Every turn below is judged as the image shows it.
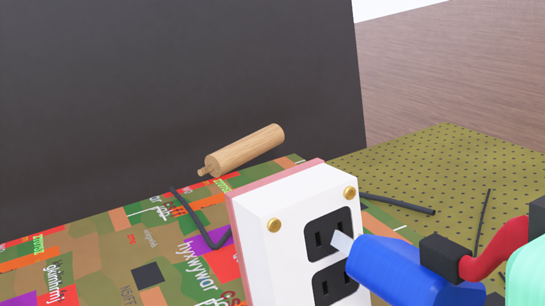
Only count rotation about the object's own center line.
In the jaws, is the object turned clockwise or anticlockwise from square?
Clockwise
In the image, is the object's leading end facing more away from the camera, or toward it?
Away
